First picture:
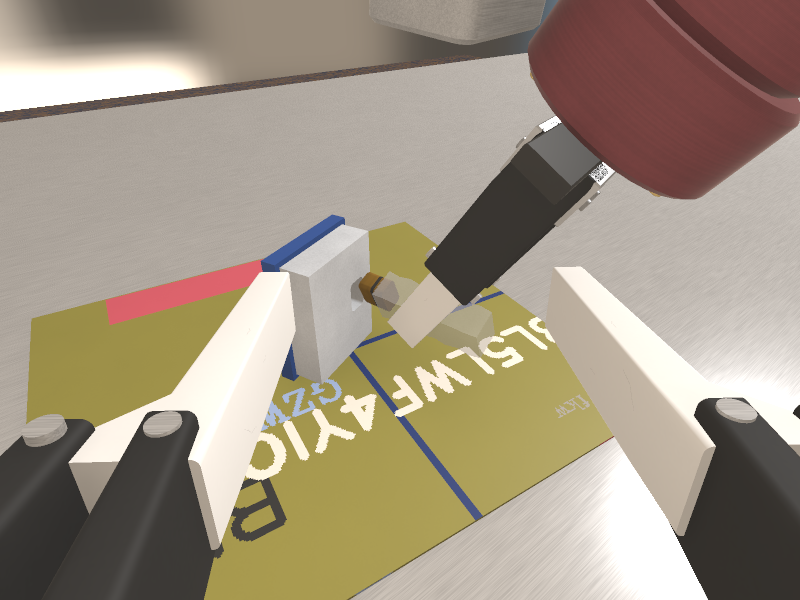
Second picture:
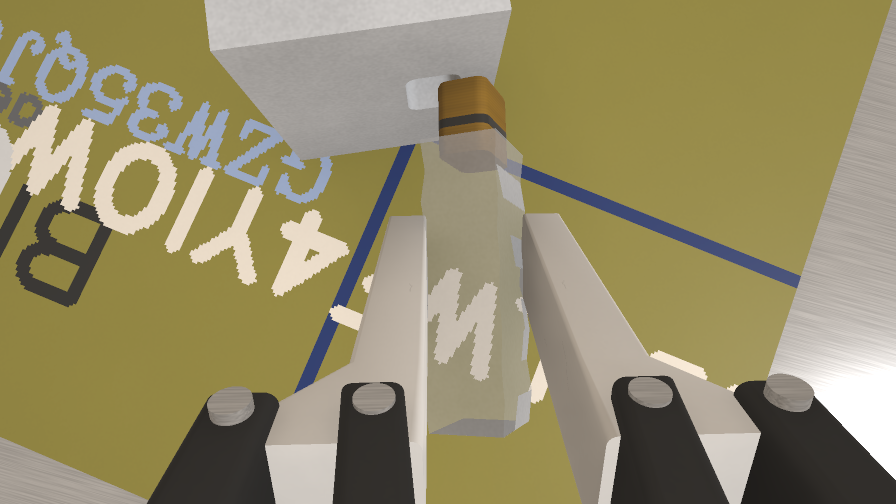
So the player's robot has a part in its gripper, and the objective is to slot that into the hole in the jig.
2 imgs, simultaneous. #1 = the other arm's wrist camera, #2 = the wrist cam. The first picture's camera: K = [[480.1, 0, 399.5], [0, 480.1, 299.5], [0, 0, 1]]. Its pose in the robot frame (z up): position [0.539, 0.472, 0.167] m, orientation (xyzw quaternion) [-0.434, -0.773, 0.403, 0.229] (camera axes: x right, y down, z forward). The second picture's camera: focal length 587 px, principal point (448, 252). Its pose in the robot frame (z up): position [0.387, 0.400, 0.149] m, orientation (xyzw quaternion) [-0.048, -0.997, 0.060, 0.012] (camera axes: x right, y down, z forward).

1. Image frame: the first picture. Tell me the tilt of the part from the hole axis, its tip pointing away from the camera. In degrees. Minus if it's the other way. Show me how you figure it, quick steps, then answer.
If it were straight, the part would be seen about 63° from end-on
It's seen about 57° from end-on
Its back end leans 63 - 57 = 6° closer to the camera, so its tip points farther from the camera
Final answer: 6

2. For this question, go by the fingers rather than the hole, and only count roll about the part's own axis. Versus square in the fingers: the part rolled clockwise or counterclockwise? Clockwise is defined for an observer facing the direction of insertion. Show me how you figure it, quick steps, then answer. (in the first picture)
Across its tip, its midline runs from (361, 293) to (372, 279)
Square in the fingers, that would run from (361, 291) to (373, 282)
So it's rolled about 23° counterclockwise
Final answer: counterclockwise

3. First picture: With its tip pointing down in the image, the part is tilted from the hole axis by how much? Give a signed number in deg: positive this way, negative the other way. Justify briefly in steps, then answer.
Tip at (367, 286)
50 mm back along its center line: (453, 322)
If it were straight, that would be at (460, 315)
The difference has a component of 9.0 px down in the image
At about 2.19 px/mm, that's 9.0 / 2.19 = 4.1 mm
Its back end leans asin(4.1 / 50) = 5° that way, so its tip points up in the image
Final answer: -5

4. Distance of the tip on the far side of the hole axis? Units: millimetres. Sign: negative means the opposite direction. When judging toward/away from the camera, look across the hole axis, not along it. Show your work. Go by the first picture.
The first picture: tip at (367, 286), hole at (357, 294)
The second picture: tip at (472, 92), hole at (433, 93)
Let g be the gap along the axis, d the offset away from the first picture's camera, and s the offset downward in the first picture
s ≈ -5.0 mm
In the first picture it looks 3.8 mm out along the axis: 0.89 g + 0.46 d + 0.01 s = 3.8
In the second picture it looks 7.9 mm across the axis (right is positive): 0.75 d - 0.66 s = 7.9
Solving: g = 1.2 mm, d = 6.1 mm
Final answer: 6.1

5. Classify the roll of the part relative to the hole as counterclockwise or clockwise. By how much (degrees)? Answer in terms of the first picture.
23 deg counterclockwise

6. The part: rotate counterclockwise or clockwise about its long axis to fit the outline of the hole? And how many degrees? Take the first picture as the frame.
23 deg clockwise

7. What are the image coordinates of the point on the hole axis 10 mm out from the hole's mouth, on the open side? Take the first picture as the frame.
(374, 299)

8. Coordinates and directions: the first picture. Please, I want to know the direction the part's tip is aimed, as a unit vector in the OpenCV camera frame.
[-0.81, -0.34, 0.48]

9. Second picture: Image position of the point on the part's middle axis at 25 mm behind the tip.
(475, 213)

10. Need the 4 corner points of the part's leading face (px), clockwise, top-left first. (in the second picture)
(436, 83), (483, 74), (505, 100), (462, 108)

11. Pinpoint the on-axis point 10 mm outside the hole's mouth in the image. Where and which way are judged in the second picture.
(440, 140)

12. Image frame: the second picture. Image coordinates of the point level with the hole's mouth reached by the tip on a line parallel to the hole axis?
(471, 87)

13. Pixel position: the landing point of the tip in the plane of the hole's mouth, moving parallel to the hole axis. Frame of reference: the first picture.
(365, 286)
